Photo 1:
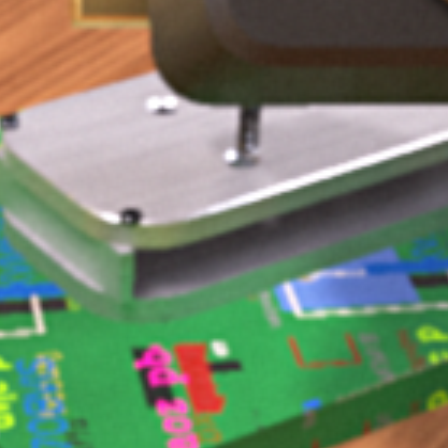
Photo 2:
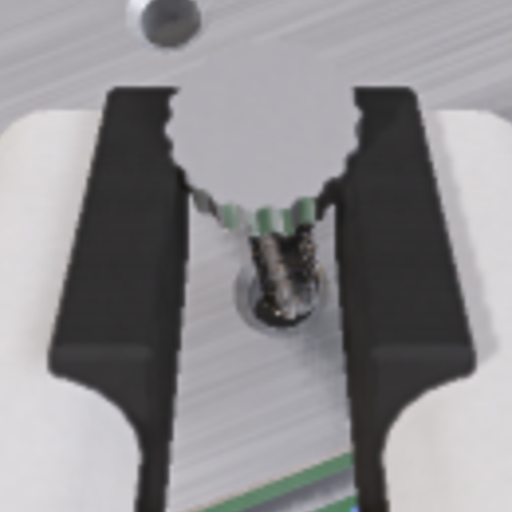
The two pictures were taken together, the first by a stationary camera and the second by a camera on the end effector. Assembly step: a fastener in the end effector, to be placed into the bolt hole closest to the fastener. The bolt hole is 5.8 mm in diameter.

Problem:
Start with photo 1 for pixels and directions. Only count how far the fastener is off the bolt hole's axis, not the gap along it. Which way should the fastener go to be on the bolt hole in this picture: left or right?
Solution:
left
